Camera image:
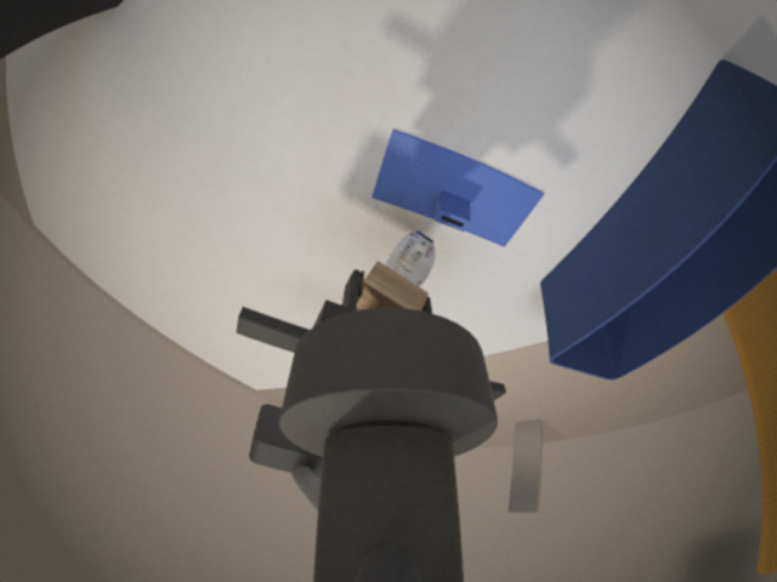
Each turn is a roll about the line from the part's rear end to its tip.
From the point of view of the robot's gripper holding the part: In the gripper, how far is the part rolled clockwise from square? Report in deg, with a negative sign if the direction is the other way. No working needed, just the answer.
-5.5

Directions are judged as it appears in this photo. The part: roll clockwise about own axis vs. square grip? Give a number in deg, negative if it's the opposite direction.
-5.5

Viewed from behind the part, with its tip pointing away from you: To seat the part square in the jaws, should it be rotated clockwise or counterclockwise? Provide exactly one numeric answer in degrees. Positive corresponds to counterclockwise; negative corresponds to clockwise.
-5.5
